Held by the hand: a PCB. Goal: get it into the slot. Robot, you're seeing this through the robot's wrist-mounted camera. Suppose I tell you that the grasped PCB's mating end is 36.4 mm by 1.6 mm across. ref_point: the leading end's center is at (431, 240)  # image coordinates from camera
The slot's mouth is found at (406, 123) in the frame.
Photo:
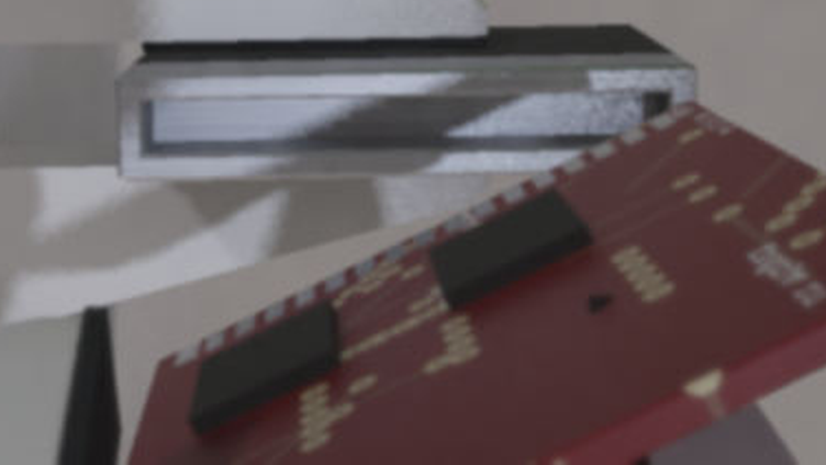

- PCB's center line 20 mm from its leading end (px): (460, 322)
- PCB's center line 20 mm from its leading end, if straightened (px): (444, 328)

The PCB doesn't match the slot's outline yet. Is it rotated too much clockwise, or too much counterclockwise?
It's rotated too much counterclockwise.
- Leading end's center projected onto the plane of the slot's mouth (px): (421, 178)

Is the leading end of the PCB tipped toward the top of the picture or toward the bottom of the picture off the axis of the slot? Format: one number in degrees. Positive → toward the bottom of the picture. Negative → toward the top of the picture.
0.9

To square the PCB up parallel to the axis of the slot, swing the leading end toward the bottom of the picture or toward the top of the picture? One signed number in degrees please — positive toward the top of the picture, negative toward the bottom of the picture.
0.9

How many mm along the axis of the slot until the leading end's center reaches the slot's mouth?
Unclear when looking along the axis: probably 14 to 27 mm. A look from the side would help.

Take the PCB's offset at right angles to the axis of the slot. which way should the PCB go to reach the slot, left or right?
left

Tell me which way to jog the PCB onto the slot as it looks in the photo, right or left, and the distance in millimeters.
Left, 1.1 millimeters

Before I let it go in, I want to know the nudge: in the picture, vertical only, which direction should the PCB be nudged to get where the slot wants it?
Up

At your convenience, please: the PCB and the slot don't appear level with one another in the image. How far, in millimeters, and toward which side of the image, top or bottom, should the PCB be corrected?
Toward the top, 4.1 mm
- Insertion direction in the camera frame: [0.02, -0.01, 1.00]

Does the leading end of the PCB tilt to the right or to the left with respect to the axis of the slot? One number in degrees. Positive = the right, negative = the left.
-2.2

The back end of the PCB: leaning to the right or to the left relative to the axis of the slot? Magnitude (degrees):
2.2 degrees right
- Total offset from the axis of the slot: 4.2 mm
